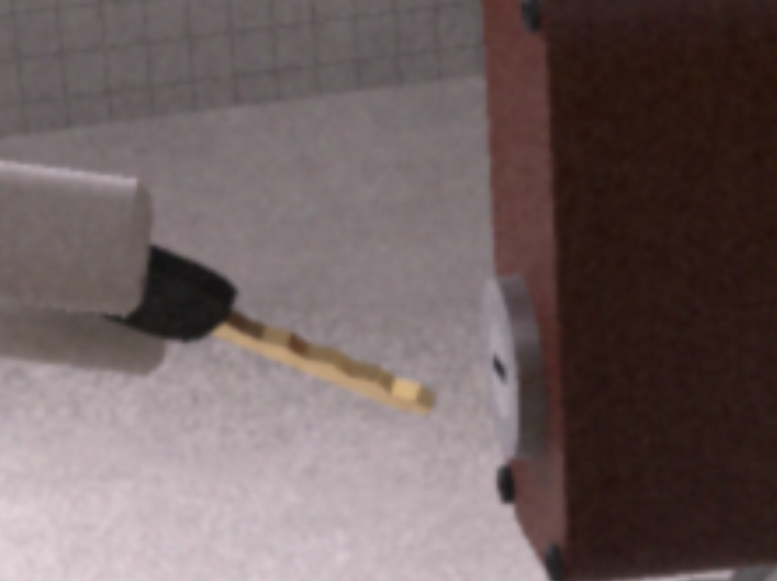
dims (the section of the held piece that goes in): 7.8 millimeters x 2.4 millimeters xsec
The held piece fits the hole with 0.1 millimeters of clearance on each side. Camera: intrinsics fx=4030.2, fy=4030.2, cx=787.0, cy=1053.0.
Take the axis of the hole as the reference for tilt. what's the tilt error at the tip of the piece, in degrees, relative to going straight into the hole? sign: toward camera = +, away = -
-7°
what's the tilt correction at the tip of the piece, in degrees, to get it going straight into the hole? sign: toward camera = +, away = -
+7°
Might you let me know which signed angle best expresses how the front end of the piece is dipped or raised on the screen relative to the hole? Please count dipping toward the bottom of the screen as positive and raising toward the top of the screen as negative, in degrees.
+27°
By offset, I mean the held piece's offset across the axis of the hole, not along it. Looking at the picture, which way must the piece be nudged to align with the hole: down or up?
Up
